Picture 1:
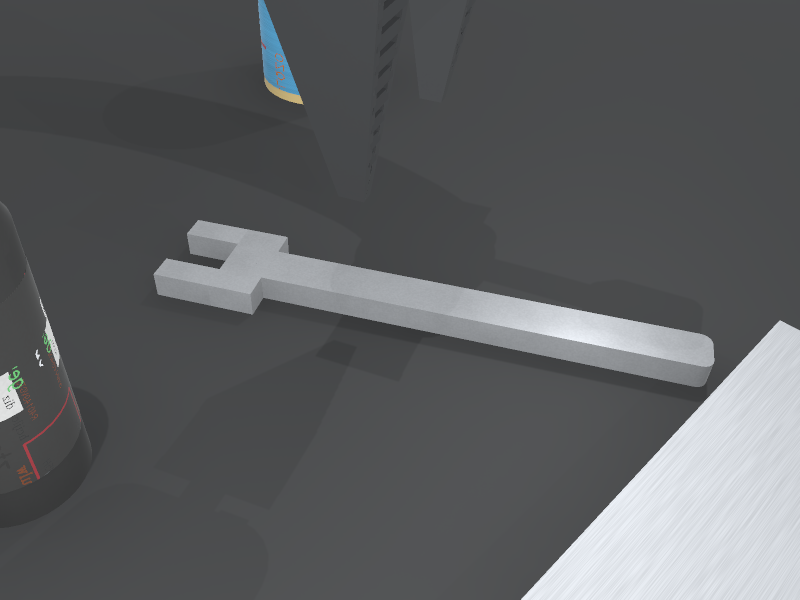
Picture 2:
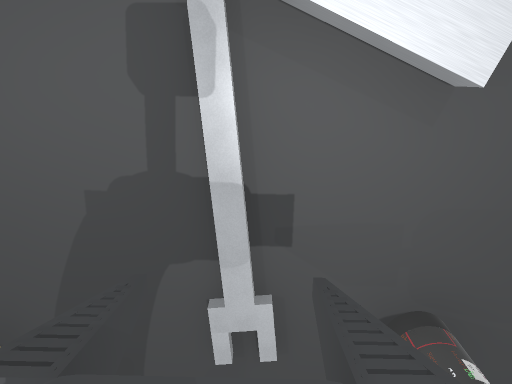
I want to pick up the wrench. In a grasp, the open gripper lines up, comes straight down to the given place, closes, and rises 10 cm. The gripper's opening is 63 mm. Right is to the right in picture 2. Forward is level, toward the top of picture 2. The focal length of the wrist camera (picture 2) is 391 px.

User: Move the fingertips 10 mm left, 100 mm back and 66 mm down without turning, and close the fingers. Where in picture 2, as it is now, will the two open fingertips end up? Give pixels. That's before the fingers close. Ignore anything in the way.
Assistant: (174, 374) and (276, 376)

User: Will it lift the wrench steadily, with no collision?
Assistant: No
